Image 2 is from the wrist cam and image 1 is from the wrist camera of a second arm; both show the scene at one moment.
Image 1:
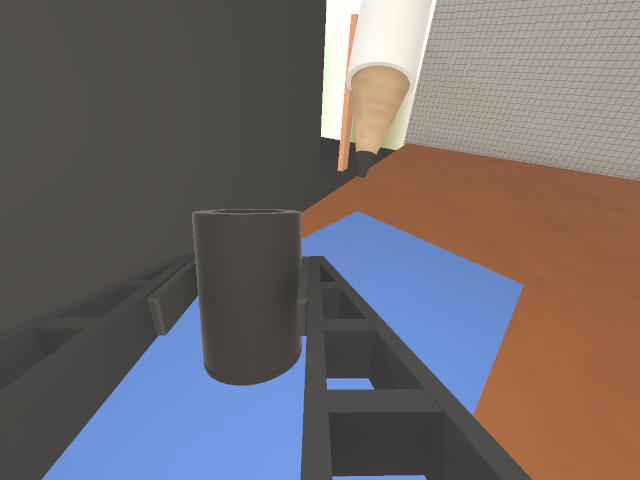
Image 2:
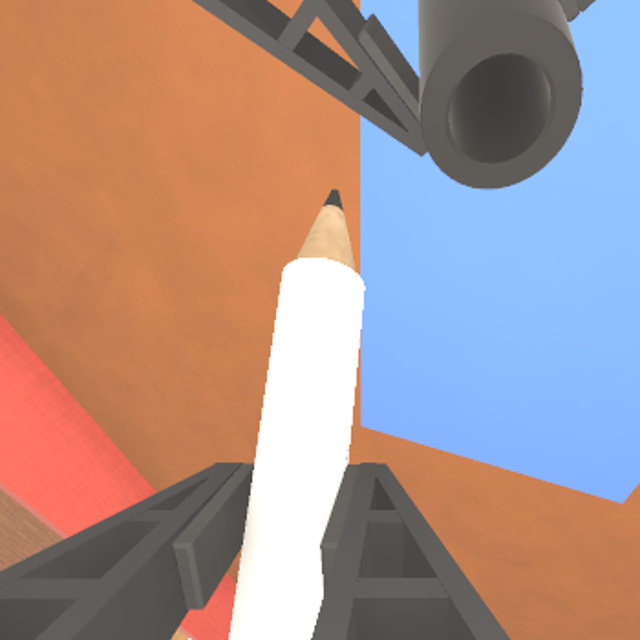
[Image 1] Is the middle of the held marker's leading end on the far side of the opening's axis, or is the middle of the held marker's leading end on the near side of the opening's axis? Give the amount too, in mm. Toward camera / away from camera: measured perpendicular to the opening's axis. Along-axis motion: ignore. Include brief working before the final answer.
Image 1: leading end at (361, 176), opening at (249, 211)
Image 2: leading end at (335, 191), opening at (499, 116)
Let g be the gap along the axis, d the offset away from image 1's camera, and s the offset to the right in image 1
s ≈ 27.7 mm
In image 1 it looks 7.5 mm out along the axis: 1.0 g + 0.05 d - 0.01 s = 7.5
In image 2 it looks 2.9 mm out along the axis: 0.5 g + 0.77 d + 0.4 s = 2.9
Solving: g = 8.6 mm, d = -16.2 mm
So: Near side, 16.2 mm
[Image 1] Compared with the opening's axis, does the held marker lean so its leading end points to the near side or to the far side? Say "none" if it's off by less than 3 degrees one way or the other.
Near side
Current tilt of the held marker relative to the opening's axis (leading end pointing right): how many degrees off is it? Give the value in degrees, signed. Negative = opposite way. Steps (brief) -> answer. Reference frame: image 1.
Leading end at (361, 176)
30 mm back along its center line: (389, 36)
If it were straight, that would be at (367, 22)
The difference has a component of 26.1 px right
At about 4.72 px/mm, that's 26.1 / 4.72 = 5.5 mm
Its rear end leans asin(5.5 / 30) = 11° that way, so its leading end points left
So: -11
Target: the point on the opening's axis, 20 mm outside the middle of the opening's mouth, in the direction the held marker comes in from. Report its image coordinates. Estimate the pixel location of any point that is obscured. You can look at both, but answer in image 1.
(247, 136)
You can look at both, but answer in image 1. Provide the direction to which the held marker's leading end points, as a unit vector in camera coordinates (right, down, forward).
[-0.19, 0.98, 0.06]
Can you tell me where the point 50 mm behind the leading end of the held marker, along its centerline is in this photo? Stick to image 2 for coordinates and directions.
(304, 445)
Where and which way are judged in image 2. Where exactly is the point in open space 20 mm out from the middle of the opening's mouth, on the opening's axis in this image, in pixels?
(510, 189)
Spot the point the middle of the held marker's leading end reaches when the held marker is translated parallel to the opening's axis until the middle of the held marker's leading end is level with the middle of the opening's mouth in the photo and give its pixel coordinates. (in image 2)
(338, 163)
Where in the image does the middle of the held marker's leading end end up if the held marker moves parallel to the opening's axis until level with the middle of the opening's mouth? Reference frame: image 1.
(360, 215)
